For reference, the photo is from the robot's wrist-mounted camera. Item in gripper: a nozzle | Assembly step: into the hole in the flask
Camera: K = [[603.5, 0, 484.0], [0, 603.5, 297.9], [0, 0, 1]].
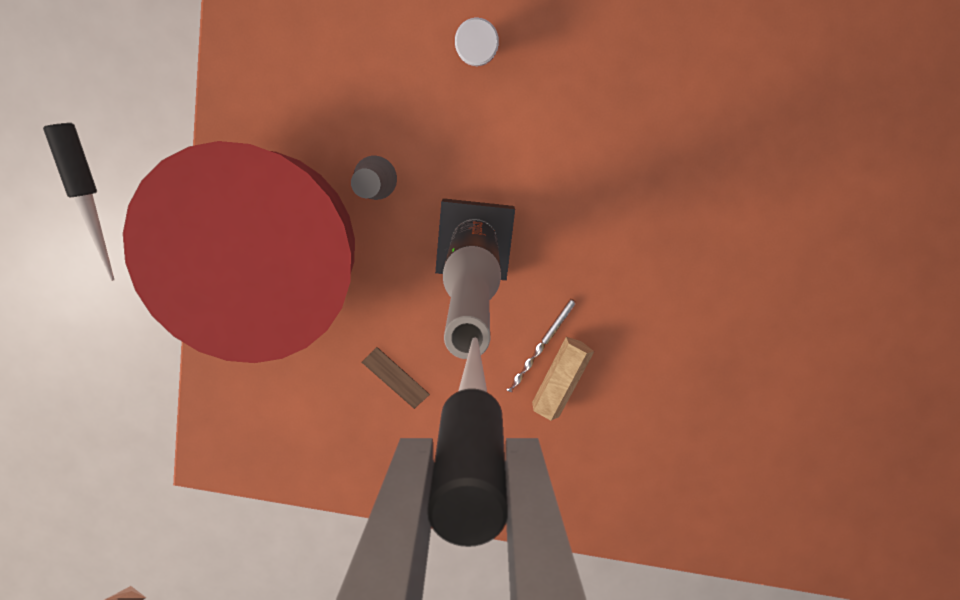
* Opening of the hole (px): (467, 338)
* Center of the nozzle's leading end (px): (475, 340)
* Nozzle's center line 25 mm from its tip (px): (473, 370)
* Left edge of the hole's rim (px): (451, 337)
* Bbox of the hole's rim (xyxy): [451, 323, 483, 352]
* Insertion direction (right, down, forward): [0.00, -0.29, 0.96]
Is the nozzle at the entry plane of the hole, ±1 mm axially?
Yes
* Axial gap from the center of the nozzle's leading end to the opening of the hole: 0.1 mm
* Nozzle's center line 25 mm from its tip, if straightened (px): (473, 370)
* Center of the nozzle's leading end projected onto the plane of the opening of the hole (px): (475, 340)
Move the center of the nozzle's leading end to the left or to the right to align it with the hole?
Left
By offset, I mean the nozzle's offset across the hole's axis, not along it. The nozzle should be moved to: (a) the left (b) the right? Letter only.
a
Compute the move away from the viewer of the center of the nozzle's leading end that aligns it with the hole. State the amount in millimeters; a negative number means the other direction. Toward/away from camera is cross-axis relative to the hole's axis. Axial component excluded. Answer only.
-0.5
